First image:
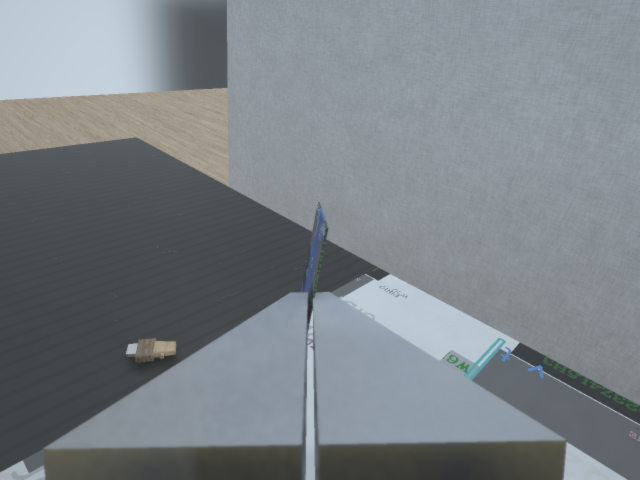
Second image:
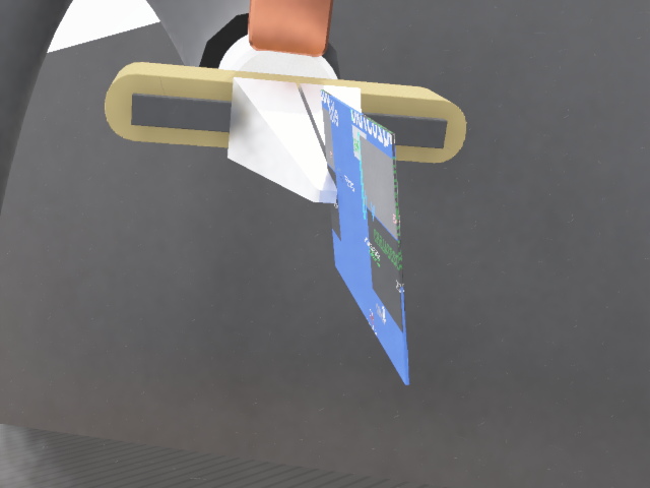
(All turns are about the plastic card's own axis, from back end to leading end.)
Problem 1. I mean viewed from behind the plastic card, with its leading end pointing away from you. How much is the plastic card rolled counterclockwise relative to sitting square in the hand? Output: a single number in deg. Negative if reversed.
-11
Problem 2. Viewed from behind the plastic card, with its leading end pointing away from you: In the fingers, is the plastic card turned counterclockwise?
No
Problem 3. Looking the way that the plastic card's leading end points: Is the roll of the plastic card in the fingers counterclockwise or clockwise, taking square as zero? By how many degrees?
Clockwise, 11°
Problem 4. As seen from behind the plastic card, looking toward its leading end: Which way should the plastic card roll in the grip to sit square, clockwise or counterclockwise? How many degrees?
Counterclockwise, 11°
